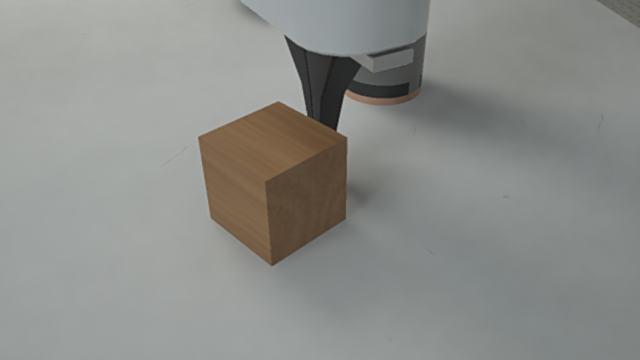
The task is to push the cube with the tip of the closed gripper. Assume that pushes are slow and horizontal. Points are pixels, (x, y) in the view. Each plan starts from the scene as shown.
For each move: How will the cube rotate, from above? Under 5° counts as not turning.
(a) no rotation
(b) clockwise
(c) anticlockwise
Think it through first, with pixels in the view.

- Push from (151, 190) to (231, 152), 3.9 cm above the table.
Center of mass: (275, 179)
Looking along the push, its line passes 1.0 cm left of the center of mass.
Pushing on the left turns it clockwise.
Answer: b

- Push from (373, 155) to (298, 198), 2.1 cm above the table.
Center of mass: (275, 179)
Looking along the push, its line passes 1.6 cm left of the center of mass.
Pushing on the left turns it clockwise.
Answer: b

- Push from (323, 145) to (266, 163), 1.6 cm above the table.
Center of mass: (275, 179)
Looking along the push, its line passes 2.3 cm right of the center of mass.
Pushing on the right turns it counterclockwise.
Answer: c

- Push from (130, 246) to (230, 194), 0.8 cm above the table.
Center of mass: (275, 179)
Looking along the push, its line passes 2.2 cm left of the center of mass.
Pushing on the left turns it clockwise.
Answer: b

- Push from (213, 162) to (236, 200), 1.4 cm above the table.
Center of mass: (275, 179)
Looking along the push, its line passes 1.8 cm right of the center of mass.
Pushing on the right turns it counterclockwise.
Answer: c

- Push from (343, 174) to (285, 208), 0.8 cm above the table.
Center of mass: (275, 179)
Looking along the push, its line passes 0.5 cm left of the center of mass.
Pushing on the left turns it clockwise.
Answer: b
